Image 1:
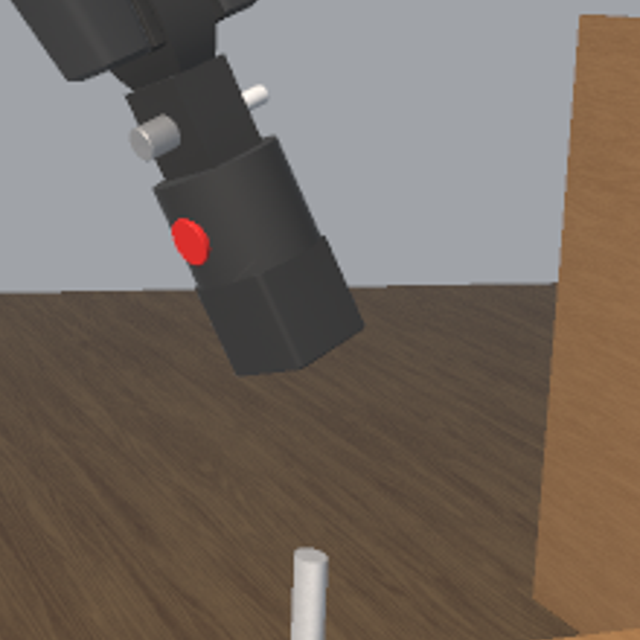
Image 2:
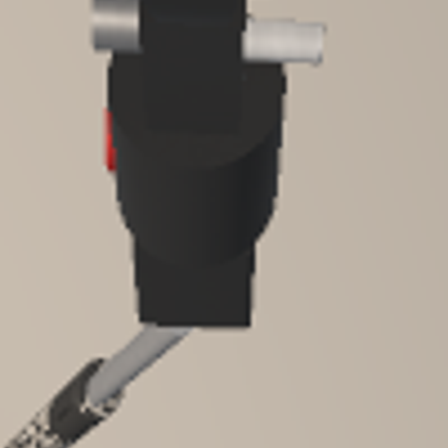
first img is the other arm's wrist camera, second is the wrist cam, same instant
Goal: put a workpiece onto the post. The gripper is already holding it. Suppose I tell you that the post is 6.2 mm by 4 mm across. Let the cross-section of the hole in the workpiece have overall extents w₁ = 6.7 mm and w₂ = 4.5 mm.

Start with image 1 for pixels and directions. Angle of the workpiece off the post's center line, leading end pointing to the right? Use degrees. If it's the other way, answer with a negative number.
+26.2
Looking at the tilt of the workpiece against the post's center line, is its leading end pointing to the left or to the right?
right
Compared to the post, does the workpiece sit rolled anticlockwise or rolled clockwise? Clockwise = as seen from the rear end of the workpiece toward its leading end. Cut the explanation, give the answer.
anticlockwise
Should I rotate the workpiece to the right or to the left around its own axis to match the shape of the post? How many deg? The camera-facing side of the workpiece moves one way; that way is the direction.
left, 18.3°
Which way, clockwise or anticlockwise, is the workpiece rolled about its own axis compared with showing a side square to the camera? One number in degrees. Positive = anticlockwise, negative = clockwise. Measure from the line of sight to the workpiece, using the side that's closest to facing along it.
+34.5
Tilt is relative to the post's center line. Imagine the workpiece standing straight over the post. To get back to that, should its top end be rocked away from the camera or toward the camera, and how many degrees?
Away from the camera, 1.8 degrees.
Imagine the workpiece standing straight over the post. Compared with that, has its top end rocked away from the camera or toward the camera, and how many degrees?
Toward the camera, 1.8 degrees.
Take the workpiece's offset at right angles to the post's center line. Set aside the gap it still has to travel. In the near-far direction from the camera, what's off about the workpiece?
It's too near the camera.
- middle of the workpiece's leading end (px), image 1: (301, 352)
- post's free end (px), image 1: (311, 555)
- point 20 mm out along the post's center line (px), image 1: (317, 407)
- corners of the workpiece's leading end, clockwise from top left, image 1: (234, 378), (300, 335), (369, 326), (301, 370)
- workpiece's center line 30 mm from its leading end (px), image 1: (195, 122)
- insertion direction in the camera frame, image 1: [-0.06, 0.97, 0.24]
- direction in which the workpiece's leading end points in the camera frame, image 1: [0.38, 0.88, 0.28]
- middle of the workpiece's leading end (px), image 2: (197, 270)
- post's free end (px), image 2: (184, 313)
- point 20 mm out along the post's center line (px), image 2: (242, 262)
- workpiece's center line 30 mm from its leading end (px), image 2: (195, 32)
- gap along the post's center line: 29 mm
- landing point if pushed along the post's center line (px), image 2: (120, 345)
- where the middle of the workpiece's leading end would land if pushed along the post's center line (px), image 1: (291, 580)
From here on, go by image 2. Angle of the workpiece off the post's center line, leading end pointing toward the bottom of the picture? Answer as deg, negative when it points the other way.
+17.7
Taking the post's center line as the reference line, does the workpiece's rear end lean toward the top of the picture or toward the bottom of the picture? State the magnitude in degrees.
up, 17.7°
